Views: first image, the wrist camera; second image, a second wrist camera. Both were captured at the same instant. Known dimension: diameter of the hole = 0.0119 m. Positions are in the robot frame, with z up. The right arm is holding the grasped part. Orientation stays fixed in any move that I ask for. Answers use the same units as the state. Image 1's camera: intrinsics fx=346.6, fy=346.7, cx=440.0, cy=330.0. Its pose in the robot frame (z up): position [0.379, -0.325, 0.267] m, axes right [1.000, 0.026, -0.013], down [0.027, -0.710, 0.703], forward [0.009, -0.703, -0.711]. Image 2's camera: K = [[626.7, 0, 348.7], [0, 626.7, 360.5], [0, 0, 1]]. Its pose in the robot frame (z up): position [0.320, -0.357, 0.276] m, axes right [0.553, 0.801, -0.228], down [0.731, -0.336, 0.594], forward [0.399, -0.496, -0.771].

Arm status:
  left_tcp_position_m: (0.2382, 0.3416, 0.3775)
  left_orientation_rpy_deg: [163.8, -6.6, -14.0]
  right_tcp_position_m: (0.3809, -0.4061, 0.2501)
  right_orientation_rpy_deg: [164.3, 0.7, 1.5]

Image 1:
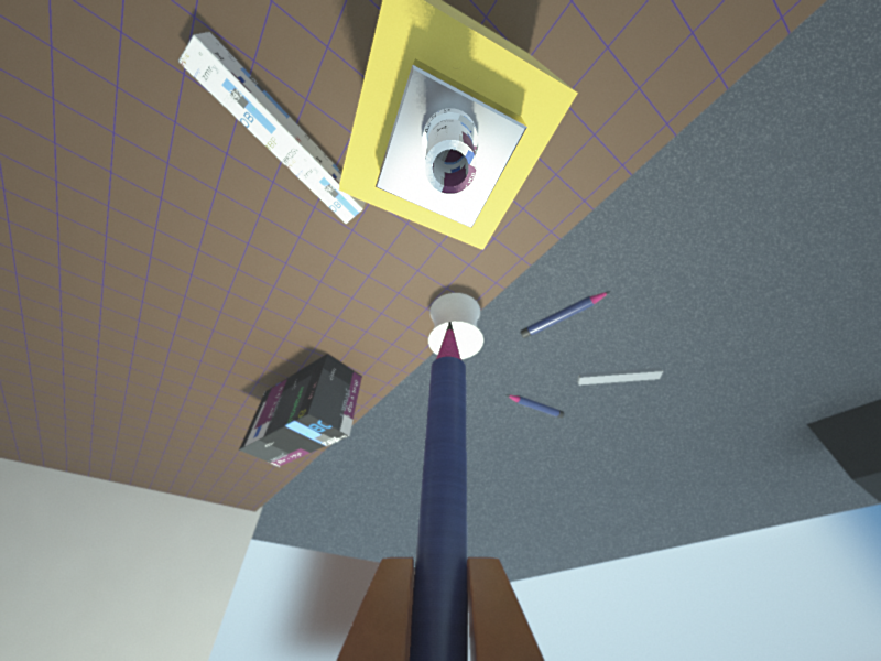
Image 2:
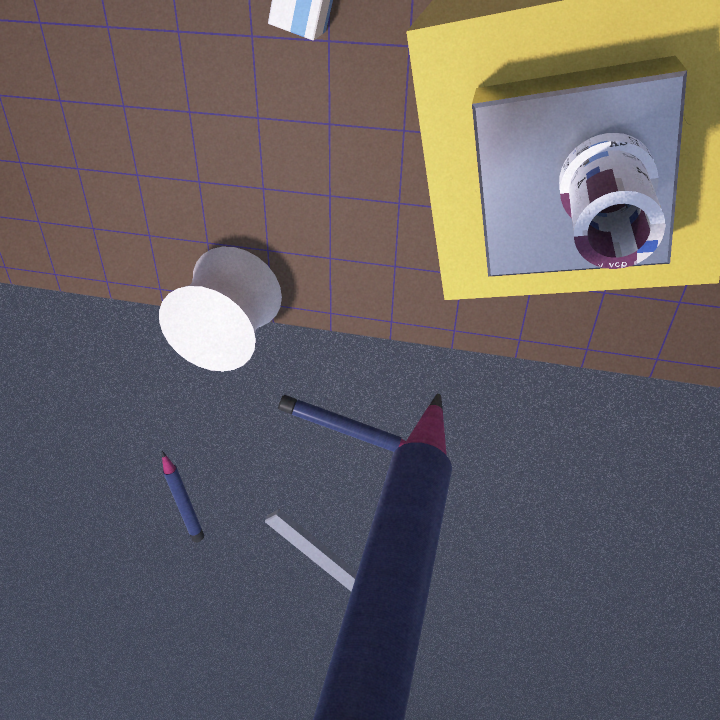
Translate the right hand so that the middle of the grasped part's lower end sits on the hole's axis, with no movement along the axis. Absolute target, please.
(0.3795, -0.3677, 0.2501)
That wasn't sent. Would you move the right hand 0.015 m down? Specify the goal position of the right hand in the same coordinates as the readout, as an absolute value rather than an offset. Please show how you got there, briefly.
Now at (0.3809, -0.4061, 0.2501)
Move by (0.0000, 0.0000, -0.0150)
x: 0.3809 + 0.0000 = 0.3809
y: -0.4061 + 0.0000 = -0.4061
z: 0.2501 - 0.0150 = 0.2351
So: (0.3809, -0.4061, 0.2351)
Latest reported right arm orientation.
[164.3, 0.7, 1.5]
